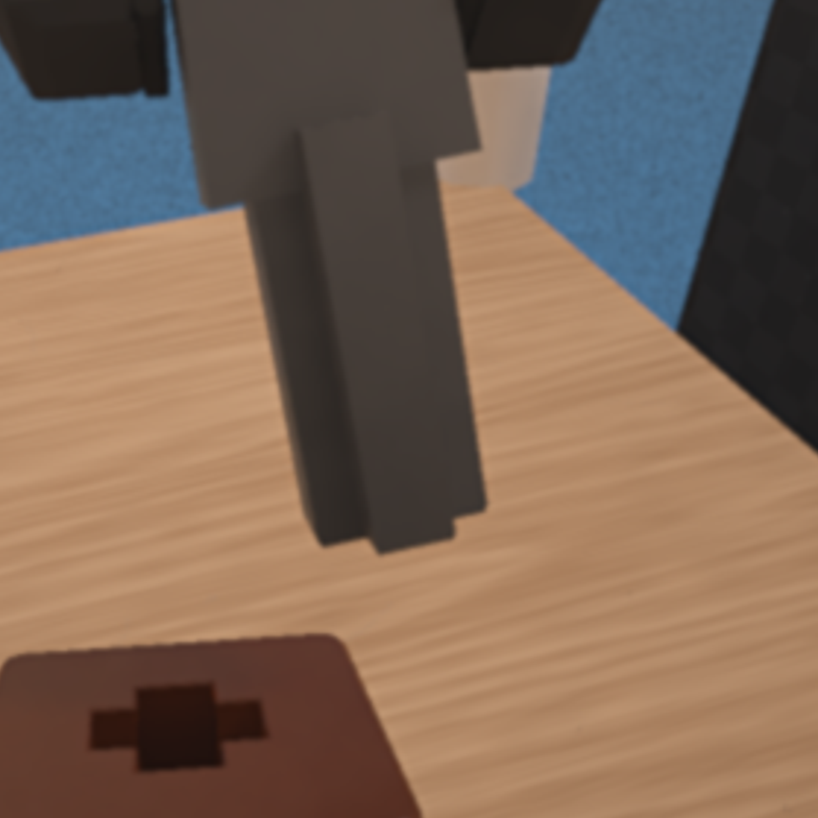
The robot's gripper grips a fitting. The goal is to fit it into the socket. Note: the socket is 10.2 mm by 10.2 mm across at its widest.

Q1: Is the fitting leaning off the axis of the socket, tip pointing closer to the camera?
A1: No

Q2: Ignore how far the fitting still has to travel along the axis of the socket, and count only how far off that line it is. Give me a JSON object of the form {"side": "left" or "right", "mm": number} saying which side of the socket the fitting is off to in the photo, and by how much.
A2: {"side": "right", "mm": 13.1}

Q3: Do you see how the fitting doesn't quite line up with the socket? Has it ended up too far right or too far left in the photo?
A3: It's ended up too far right.

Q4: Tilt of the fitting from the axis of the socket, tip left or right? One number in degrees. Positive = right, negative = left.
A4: +8

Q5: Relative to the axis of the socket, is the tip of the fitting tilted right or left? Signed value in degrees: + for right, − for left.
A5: +8

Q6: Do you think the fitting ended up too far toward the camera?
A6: No

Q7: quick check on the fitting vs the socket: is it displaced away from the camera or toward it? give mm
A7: away from the camera, 2.2 mm

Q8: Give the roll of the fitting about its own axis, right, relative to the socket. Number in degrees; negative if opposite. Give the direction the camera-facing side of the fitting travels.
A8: +1

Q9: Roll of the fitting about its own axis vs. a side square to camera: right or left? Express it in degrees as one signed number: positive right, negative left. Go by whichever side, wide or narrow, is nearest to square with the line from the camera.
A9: +11

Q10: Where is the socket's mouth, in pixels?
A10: (176, 723)

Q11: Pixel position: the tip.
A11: (393, 517)

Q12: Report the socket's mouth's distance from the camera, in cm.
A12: 6.7 cm

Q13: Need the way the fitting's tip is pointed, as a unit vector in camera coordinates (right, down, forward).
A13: [0.21, 0.95, 0.23]

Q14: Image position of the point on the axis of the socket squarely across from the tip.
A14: (164, 537)

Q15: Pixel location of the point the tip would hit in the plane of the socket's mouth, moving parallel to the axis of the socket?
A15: (399, 701)
